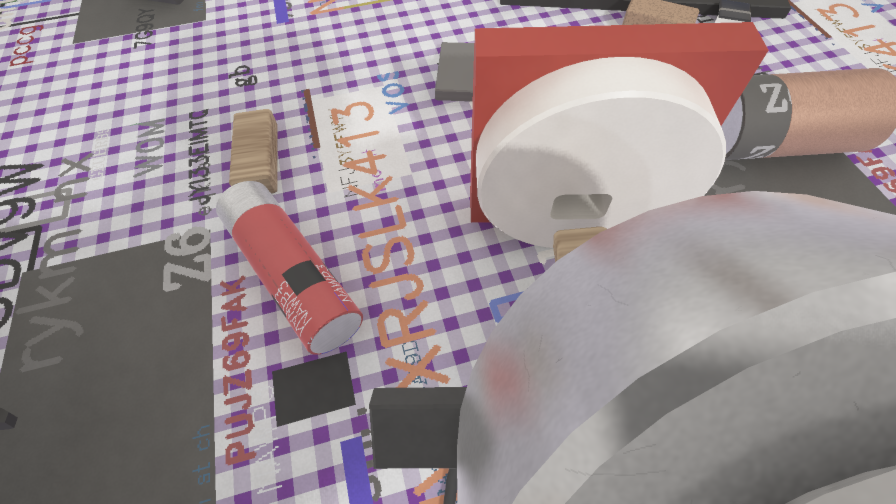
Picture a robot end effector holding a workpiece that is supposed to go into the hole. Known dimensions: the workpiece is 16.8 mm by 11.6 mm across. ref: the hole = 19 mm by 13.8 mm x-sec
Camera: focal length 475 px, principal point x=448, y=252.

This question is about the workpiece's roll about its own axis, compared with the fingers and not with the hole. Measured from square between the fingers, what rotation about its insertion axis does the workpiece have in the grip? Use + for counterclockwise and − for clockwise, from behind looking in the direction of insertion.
8°

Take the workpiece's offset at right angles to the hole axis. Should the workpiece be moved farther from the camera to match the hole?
No

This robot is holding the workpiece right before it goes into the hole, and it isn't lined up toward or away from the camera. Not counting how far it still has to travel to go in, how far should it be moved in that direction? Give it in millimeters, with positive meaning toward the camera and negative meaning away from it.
+2.5 mm

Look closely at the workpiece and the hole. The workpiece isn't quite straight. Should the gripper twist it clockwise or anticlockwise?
clockwise

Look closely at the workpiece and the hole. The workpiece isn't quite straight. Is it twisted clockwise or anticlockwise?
anticlockwise

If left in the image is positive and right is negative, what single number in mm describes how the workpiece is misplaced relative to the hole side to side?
+2.1 mm

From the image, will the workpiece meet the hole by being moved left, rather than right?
No
